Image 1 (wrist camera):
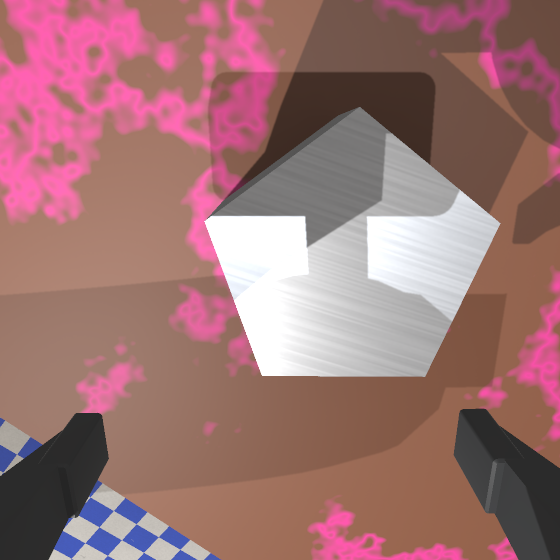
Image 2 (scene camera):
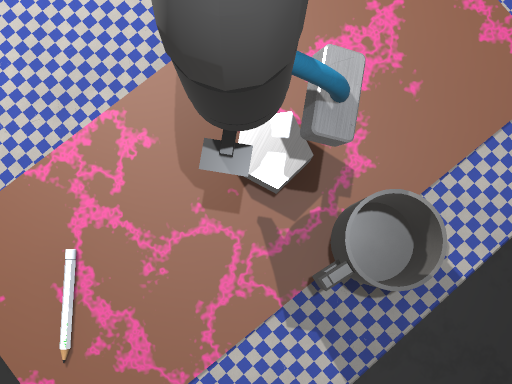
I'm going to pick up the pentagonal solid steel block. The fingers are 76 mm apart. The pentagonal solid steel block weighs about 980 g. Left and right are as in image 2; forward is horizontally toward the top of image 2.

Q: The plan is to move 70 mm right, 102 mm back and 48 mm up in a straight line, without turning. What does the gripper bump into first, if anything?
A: Nothing
